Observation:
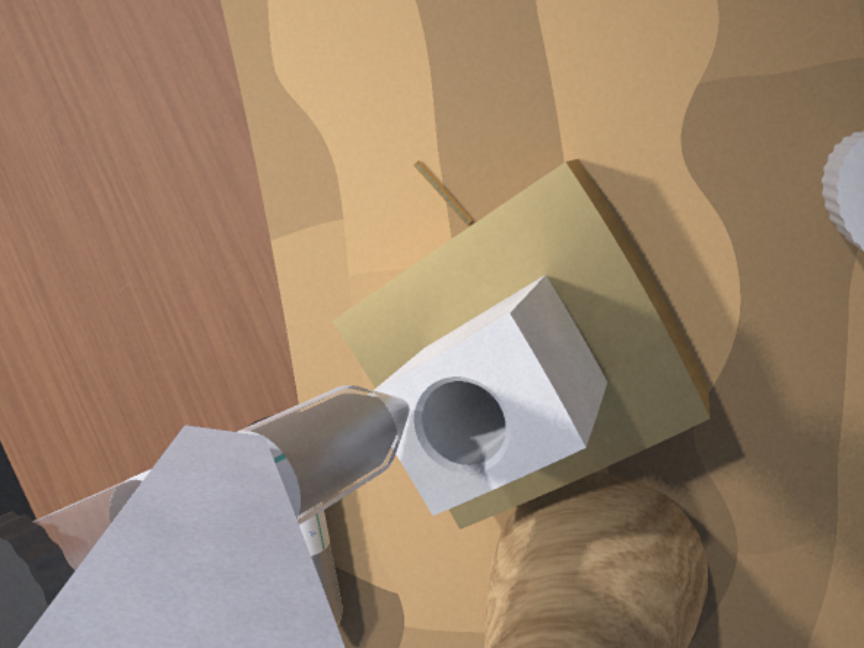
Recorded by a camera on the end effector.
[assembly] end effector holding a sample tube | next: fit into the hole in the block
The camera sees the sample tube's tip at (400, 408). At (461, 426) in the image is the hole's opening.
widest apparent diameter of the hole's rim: 89 px
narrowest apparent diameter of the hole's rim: 79 px
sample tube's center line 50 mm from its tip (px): (300, 462)
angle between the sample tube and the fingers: 40°
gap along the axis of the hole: 8.0 mm
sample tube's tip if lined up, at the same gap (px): (453, 435)
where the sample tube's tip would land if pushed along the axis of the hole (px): (409, 399)
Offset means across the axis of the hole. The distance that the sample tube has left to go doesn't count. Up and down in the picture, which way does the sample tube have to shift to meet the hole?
Down
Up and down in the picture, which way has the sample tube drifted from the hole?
Up
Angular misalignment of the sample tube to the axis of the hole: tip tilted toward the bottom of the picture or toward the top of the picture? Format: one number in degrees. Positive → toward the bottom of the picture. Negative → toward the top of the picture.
1
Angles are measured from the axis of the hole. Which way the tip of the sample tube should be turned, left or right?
It should be turned to the left.
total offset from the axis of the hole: 18.4 mm
